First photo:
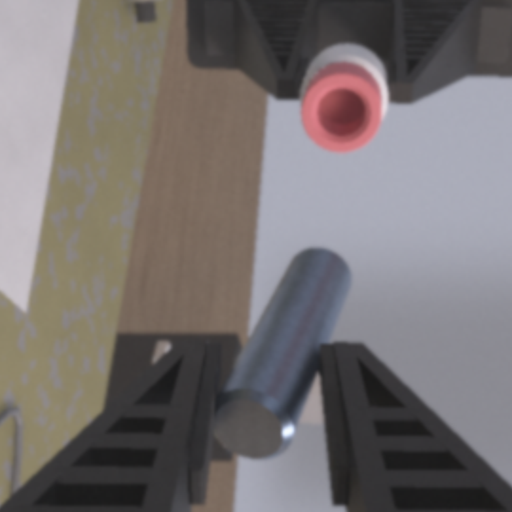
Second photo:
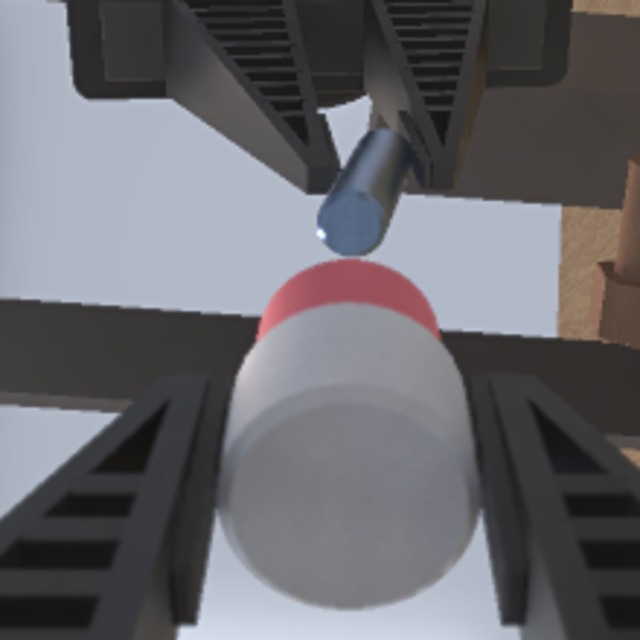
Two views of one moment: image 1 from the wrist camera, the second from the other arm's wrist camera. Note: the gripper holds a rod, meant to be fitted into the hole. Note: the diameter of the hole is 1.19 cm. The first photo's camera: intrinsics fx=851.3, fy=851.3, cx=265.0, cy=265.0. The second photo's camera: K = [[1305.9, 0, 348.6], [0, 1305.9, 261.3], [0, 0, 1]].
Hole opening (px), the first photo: [341, 113]
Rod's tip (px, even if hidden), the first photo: [320, 274]
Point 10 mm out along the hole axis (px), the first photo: [339, 124]
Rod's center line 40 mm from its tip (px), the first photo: [258, 407]
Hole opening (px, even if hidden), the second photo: [349, 341]
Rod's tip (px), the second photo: [350, 225]
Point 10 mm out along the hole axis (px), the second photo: [349, 304]
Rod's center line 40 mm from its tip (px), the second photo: [381, 163]
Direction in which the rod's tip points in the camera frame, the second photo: [-0.14, 0.32, -0.94]
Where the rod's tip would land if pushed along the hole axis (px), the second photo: [351, 437]
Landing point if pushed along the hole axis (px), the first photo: [338, 160]

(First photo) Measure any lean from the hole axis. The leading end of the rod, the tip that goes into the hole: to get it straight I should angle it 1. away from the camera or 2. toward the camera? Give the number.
1

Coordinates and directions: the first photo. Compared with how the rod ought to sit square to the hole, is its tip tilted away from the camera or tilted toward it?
Toward it

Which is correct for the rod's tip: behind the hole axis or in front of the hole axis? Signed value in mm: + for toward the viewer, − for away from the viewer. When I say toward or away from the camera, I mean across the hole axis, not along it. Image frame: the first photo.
-12

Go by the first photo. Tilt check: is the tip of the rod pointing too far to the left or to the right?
right

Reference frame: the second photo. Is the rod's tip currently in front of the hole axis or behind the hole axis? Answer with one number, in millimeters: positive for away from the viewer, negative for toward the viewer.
12

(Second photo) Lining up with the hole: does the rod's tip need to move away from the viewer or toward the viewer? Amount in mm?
Toward, 12 mm
